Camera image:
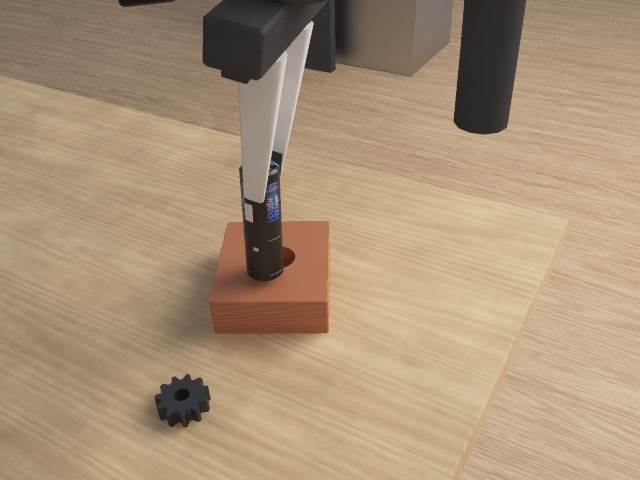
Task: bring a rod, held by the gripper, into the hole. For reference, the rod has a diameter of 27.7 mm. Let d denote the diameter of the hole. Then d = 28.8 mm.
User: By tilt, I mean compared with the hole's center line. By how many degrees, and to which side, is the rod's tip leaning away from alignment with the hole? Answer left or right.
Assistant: 2.1 degrees, left
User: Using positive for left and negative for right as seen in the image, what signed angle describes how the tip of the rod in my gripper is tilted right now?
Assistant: 2.1°
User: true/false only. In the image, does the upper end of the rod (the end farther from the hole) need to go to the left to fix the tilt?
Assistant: true
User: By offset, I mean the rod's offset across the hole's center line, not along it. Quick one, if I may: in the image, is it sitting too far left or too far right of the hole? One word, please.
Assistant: left
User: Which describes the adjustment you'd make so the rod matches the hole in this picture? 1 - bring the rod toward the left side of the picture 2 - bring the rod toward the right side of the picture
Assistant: 2
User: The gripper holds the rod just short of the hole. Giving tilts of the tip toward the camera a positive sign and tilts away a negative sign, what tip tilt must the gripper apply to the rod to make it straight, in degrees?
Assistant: -4.7°
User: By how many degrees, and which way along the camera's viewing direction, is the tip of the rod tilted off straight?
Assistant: 4.7° toward the camera
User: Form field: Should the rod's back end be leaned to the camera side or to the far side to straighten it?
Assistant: The back end should be leaned 4.7° to the camera side.
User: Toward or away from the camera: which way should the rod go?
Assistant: Away from the camera
